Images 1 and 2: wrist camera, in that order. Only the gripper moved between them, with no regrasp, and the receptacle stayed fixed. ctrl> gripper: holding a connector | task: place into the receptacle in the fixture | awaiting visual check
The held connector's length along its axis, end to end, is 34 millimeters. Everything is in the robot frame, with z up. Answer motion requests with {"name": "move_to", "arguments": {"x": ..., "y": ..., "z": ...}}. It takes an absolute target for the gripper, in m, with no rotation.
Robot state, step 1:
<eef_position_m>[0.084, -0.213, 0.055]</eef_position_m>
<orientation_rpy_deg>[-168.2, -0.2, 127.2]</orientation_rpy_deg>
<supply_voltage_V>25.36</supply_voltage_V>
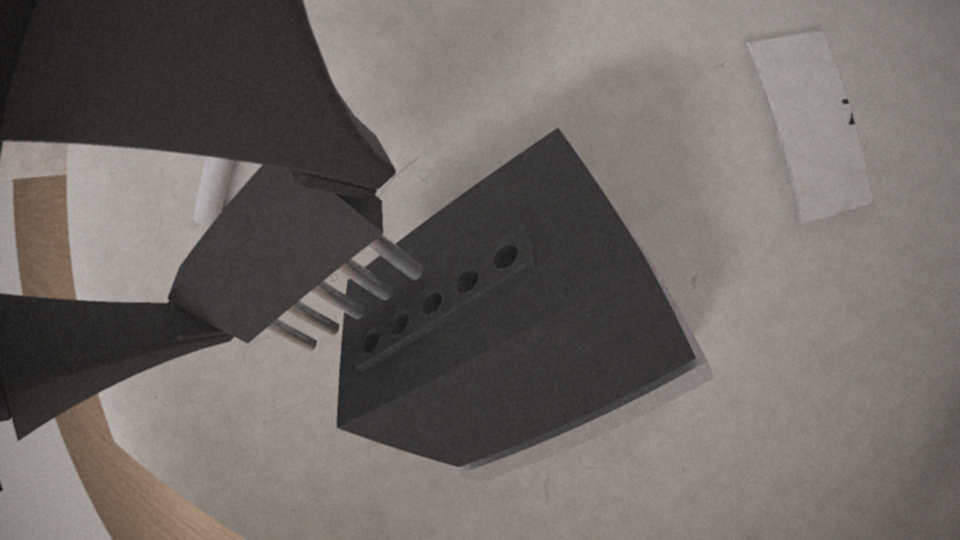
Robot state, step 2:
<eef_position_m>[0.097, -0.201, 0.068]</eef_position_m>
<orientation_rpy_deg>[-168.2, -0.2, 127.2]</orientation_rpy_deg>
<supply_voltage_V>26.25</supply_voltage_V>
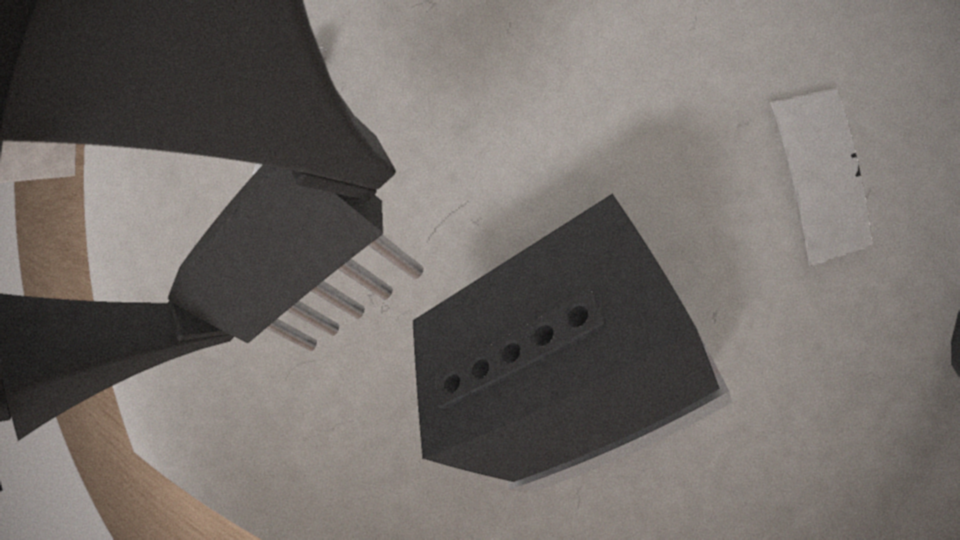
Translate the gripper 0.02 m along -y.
{"name": "move_to", "arguments": {"x": 0.097, "y": -0.221, "z": 0.068}}

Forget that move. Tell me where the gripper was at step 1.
[0.084, -0.213, 0.055]
